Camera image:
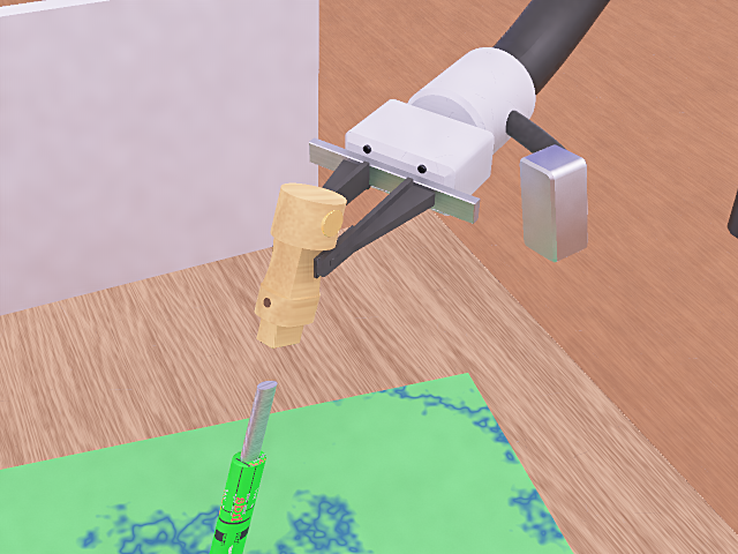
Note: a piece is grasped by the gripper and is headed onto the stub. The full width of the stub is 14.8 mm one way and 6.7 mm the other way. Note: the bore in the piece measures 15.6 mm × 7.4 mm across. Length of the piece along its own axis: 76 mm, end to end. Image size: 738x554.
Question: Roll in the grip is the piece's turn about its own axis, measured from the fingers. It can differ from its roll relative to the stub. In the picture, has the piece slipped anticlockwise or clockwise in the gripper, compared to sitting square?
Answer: clockwise

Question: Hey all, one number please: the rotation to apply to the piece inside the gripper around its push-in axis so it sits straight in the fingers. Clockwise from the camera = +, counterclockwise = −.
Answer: -10°

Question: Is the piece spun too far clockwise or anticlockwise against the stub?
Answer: clockwise

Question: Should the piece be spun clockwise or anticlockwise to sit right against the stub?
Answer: anticlockwise

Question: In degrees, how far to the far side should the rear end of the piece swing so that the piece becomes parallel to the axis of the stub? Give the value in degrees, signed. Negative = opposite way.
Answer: 0

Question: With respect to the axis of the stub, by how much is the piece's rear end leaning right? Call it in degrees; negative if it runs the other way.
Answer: 0
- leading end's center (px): (278, 341)
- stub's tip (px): (267, 384)
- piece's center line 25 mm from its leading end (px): (289, 294)
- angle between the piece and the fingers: 65°
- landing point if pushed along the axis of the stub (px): (268, 382)
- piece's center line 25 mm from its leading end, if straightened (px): (289, 294)
